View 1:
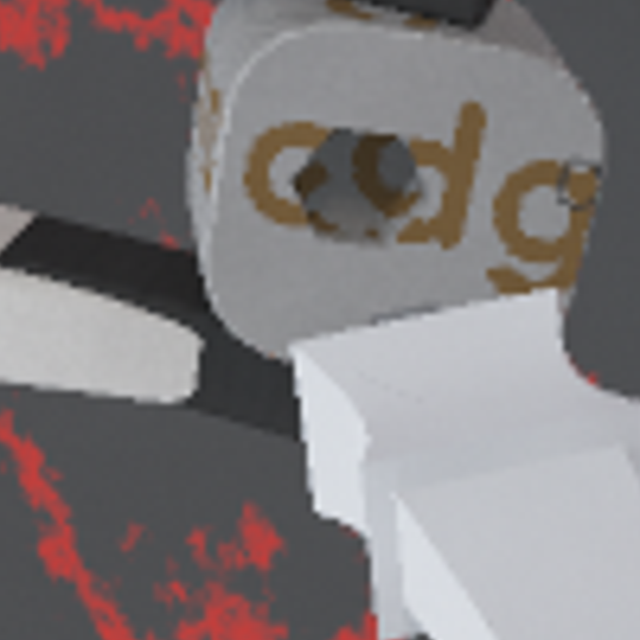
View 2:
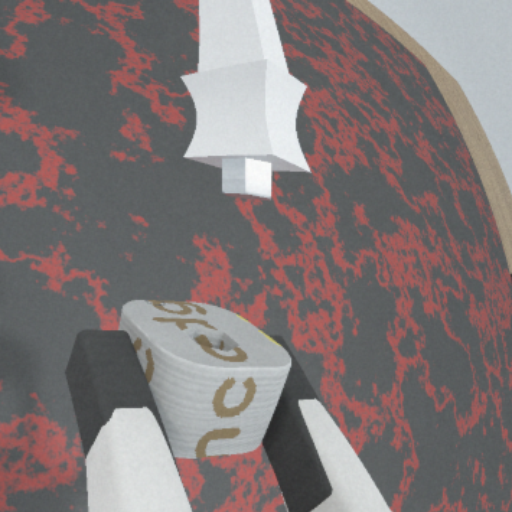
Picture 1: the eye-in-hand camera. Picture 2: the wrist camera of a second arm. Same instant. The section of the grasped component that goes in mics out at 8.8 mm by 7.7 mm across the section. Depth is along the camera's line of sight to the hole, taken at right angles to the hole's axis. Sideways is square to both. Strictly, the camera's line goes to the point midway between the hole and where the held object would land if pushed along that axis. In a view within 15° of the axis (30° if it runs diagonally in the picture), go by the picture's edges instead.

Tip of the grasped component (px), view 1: (408, 359)
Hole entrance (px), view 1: (361, 188)
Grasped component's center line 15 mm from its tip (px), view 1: (491, 489)
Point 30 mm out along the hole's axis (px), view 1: (433, 390)
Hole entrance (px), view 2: (211, 337)
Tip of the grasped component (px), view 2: (247, 196)
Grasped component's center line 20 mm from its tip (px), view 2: (243, 71)
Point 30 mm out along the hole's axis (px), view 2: (243, 151)
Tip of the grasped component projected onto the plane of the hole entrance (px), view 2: (218, 338)
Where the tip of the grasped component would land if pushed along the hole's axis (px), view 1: (356, 208)

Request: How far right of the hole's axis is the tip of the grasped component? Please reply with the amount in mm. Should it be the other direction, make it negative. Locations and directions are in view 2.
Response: 1.3

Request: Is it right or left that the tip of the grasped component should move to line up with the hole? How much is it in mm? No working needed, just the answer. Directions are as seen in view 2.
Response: 1.3 mm left

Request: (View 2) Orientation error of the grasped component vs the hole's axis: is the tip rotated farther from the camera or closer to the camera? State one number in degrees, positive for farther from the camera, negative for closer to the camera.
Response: -7

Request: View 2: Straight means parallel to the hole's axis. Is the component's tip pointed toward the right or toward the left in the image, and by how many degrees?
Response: Toward the right, 6°

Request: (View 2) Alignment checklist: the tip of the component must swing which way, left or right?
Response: left

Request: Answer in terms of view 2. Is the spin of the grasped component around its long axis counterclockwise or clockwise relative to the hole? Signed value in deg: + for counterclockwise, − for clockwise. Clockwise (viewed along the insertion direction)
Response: 17

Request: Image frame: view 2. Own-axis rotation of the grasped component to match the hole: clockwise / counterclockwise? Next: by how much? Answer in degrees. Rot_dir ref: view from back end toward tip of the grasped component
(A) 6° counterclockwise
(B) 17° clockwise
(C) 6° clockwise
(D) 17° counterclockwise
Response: B

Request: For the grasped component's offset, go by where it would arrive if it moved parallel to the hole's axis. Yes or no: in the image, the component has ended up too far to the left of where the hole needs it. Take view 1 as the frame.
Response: Yes

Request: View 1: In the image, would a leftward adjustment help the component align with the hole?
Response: No
